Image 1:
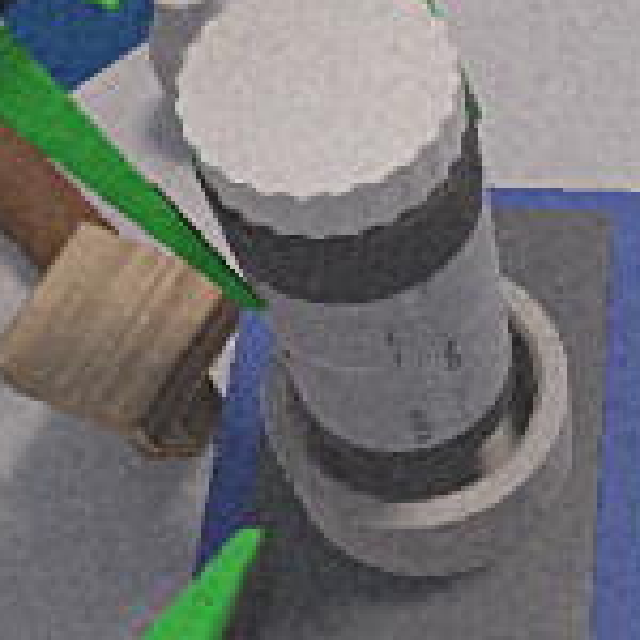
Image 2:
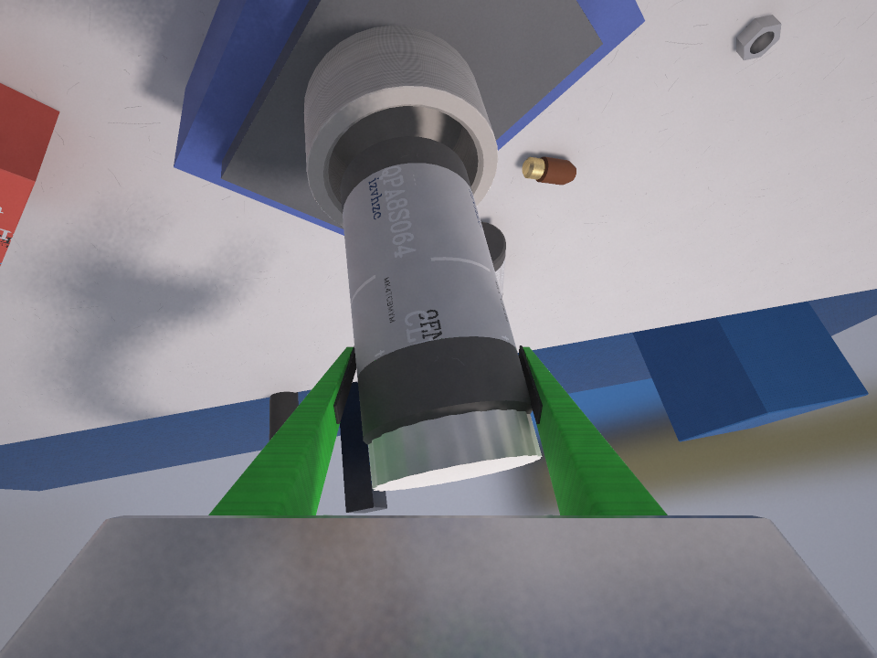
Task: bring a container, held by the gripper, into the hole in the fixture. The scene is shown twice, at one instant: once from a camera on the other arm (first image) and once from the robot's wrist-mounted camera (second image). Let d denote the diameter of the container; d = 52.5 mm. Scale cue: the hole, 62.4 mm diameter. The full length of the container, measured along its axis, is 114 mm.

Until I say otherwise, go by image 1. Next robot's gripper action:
It's lined up and straight, so slide it straight in.
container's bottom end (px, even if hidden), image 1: (412, 383)
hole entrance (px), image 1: (415, 385)
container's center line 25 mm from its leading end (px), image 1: (396, 333)
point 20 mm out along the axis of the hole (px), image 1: (403, 346)
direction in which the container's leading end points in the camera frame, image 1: [0.02, 0.41, 0.91]
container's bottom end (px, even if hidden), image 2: (404, 188)
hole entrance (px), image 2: (405, 179)
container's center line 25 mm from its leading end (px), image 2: (413, 235)
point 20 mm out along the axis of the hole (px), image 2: (412, 216)
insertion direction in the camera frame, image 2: [-0.17, -0.89, 0.42]
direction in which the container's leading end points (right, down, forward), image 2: [-0.17, -0.89, 0.42]
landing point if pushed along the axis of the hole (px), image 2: (403, 181)
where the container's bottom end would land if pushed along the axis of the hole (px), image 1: (414, 390)
